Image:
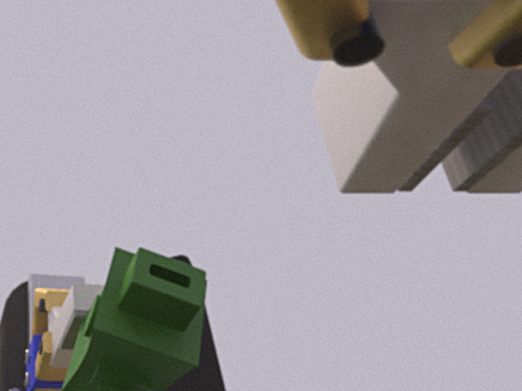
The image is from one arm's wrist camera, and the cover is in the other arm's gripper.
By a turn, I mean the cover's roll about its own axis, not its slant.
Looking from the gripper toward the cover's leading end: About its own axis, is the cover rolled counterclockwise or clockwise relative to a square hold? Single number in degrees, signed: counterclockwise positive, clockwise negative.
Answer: 19
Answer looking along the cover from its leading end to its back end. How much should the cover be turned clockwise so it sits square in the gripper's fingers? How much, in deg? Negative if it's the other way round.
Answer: -19
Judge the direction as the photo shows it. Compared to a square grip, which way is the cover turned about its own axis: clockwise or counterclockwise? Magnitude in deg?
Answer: clockwise, 19°
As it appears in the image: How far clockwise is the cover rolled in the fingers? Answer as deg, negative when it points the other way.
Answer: 19
